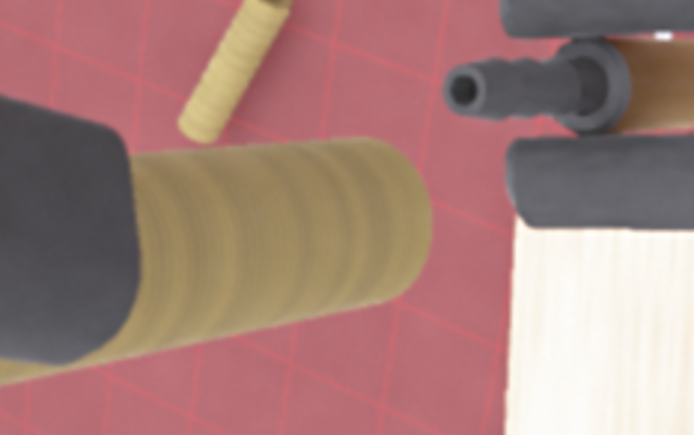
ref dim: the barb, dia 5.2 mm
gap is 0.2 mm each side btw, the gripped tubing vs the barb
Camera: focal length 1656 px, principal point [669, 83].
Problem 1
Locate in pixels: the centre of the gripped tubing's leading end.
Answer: [366, 220]
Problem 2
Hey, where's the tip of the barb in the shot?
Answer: [463, 90]
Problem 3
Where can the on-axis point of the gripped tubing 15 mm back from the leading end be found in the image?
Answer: [207, 243]
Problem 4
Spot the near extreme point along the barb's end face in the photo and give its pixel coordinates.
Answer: [485, 88]
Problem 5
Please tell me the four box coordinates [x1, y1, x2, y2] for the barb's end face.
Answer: [442, 64, 485, 116]
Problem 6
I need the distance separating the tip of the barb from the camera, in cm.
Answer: 12.9 cm
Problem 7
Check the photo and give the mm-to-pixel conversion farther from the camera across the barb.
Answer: 10.9
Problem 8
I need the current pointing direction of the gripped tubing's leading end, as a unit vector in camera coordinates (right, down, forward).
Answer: [0.46, -0.02, 0.89]
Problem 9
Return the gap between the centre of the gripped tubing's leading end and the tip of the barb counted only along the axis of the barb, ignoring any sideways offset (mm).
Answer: 18.0 mm
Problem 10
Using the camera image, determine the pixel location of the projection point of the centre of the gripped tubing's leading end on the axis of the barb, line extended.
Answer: [315, 95]
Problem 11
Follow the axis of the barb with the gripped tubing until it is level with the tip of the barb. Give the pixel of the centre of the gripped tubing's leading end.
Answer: [510, 199]
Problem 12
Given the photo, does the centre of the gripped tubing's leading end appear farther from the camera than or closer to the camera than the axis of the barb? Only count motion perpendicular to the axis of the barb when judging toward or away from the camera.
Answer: closer
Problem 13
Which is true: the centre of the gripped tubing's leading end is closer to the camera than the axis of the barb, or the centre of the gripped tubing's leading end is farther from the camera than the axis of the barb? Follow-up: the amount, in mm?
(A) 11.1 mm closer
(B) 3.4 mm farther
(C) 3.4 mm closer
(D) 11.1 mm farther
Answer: C
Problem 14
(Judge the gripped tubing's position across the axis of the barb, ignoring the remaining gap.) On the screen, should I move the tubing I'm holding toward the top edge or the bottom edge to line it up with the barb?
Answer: top
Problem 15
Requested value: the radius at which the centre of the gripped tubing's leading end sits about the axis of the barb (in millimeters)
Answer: 9.3 mm
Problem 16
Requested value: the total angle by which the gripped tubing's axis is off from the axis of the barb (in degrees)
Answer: 1°
